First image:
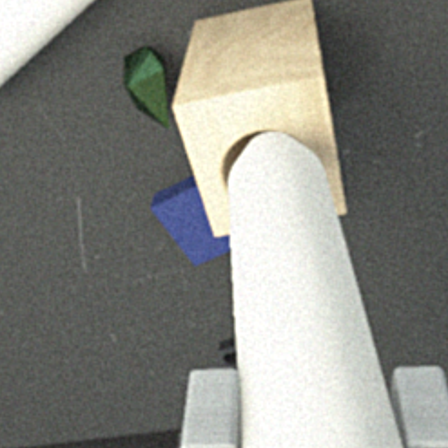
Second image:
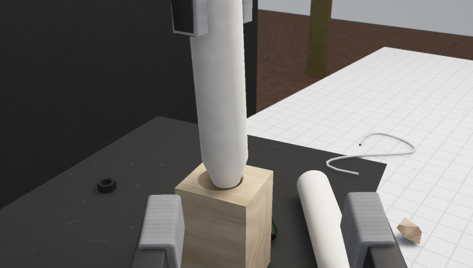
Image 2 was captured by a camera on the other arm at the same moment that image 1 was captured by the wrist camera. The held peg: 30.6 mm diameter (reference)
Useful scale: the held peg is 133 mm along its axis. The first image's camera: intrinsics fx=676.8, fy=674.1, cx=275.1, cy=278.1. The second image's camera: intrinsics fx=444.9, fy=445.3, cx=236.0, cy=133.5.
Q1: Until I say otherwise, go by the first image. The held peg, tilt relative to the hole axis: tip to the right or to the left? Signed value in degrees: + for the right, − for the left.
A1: -4

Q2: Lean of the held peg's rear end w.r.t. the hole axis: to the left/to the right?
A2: Right

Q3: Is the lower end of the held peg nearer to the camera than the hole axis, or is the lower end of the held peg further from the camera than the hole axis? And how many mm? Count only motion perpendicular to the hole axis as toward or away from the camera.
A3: Nearer, 7.1 mm

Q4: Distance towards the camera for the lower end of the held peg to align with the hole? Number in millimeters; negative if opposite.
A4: -7.1

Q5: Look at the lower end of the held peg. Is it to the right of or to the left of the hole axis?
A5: Right
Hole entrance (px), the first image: [267, 173]
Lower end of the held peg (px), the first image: [273, 157]
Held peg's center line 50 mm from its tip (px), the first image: [287, 243]
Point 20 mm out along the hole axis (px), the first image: [267, 204]
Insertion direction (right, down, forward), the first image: [0.00, -0.63, 0.78]
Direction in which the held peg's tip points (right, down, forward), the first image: [-0.08, -0.62, 0.78]
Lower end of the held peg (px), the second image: [226, 180]
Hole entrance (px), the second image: [220, 177]
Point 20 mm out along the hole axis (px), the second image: [219, 152]
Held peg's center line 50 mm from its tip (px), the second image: [221, 114]
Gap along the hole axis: 1.8 mm
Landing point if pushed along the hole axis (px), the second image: [226, 182]
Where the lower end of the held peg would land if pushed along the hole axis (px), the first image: [273, 154]

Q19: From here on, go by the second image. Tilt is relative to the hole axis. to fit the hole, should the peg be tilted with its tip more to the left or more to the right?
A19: left

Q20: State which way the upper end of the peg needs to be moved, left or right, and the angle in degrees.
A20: Right, 2 degrees
